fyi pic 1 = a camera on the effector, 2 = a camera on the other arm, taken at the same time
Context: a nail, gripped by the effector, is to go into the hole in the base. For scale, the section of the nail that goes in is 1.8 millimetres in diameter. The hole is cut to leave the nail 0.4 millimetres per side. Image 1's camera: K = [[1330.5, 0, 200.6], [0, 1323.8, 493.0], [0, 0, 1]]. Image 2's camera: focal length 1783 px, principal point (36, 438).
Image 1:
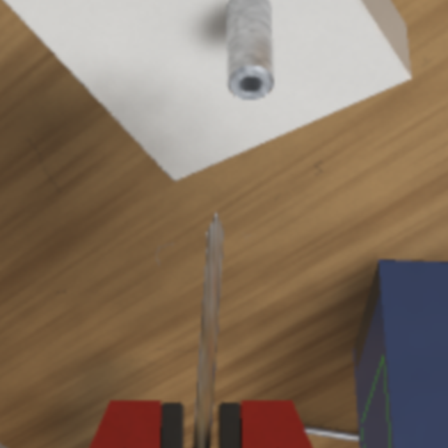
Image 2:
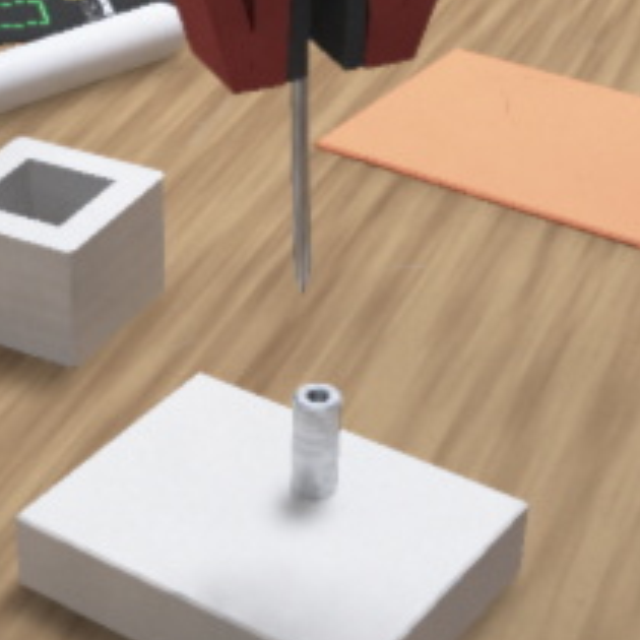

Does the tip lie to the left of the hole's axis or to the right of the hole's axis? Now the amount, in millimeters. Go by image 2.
2.1 mm left

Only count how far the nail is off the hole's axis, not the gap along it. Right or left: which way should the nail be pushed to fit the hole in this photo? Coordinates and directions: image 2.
It should be pushed to the right.

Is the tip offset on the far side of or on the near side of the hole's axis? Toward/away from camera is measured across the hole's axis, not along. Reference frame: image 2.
Near side

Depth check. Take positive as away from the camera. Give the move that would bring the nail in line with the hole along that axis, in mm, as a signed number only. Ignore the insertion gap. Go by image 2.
+4.9

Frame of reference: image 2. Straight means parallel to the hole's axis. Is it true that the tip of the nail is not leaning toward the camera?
Yes

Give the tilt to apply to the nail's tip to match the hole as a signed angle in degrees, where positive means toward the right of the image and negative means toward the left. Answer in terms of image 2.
-3°

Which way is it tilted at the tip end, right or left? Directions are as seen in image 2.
right

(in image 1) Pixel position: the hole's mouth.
(250, 85)

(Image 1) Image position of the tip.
(216, 213)

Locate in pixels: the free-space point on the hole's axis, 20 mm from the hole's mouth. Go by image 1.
(254, 218)

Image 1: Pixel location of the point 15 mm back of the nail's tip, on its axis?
(209, 321)

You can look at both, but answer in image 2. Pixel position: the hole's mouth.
(317, 395)

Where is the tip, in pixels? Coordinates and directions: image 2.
(302, 292)

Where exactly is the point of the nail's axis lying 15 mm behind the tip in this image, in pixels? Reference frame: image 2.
(300, 167)

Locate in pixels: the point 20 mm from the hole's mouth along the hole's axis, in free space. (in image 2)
(324, 240)

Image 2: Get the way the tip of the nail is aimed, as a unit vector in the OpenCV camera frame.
[0.10, 0.78, 0.61]

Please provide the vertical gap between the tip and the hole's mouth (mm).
16.4

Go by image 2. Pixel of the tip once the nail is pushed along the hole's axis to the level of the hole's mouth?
(298, 419)

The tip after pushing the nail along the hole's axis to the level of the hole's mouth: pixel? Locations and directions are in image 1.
(216, 107)

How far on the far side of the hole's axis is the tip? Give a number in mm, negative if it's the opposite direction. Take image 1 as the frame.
3.3
